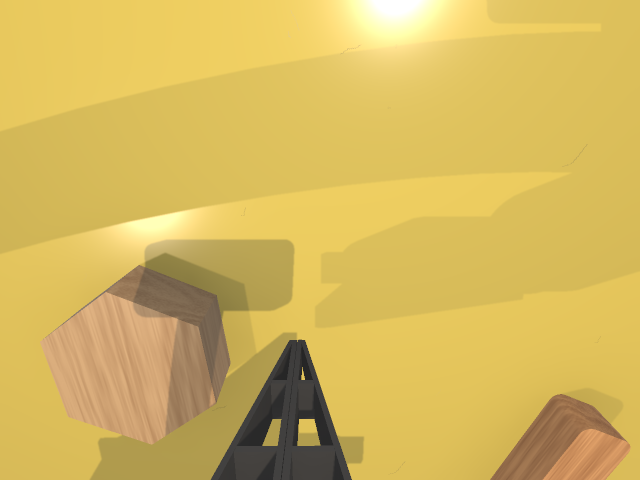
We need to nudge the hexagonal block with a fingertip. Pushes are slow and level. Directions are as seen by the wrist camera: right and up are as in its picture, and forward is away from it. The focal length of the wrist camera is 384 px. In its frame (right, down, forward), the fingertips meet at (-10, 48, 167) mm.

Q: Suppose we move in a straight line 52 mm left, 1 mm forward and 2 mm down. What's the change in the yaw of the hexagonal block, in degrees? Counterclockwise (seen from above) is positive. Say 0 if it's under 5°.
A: 0

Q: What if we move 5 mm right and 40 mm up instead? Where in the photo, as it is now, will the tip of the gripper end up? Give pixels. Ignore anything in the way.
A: (308, 257)
